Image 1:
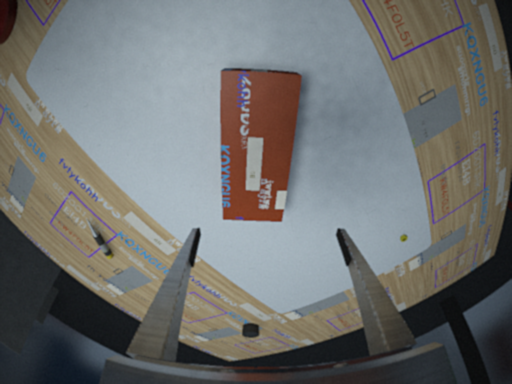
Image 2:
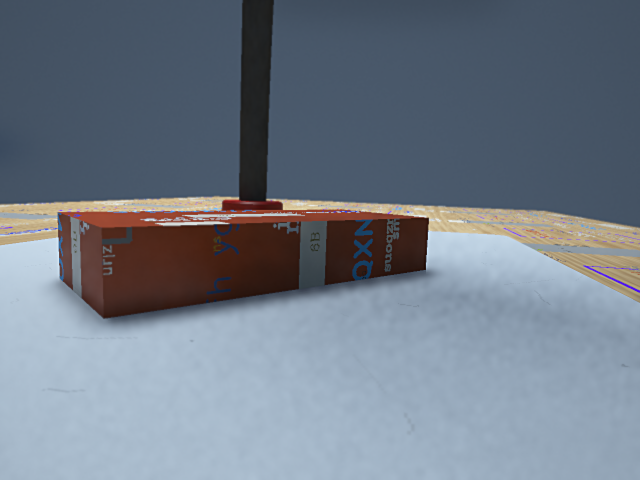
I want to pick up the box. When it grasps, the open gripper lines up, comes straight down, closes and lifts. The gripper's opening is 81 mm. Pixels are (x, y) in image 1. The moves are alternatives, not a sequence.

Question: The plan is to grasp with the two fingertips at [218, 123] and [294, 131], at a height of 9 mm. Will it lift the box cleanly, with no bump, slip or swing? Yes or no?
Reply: Yes

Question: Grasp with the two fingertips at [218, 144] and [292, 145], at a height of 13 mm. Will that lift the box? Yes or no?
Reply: Yes

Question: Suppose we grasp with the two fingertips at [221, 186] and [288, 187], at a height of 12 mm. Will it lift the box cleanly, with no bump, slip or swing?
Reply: Yes
